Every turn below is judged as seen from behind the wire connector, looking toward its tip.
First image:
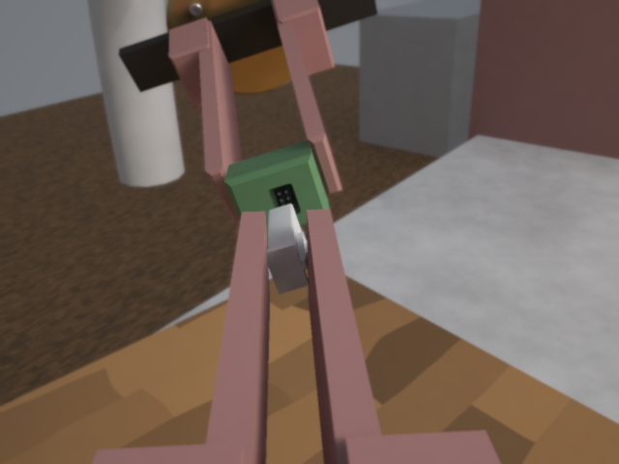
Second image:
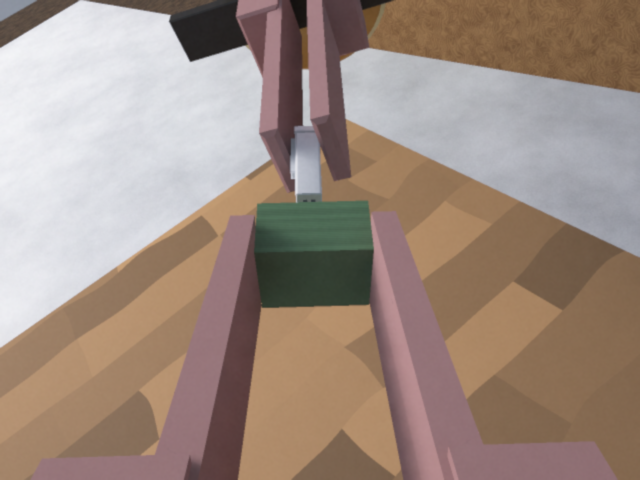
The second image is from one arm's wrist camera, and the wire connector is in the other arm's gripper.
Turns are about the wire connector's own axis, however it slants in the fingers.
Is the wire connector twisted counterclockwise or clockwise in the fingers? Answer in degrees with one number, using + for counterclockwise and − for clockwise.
16

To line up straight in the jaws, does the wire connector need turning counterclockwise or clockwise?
clockwise
